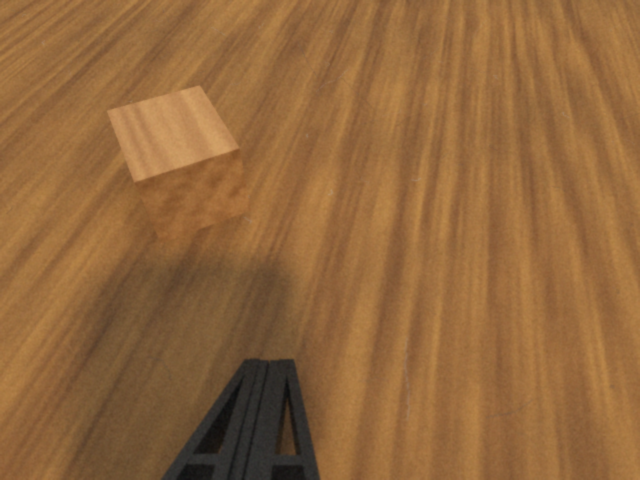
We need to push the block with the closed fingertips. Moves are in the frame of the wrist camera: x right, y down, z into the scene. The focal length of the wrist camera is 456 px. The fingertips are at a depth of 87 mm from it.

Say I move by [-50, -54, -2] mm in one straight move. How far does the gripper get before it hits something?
All the way
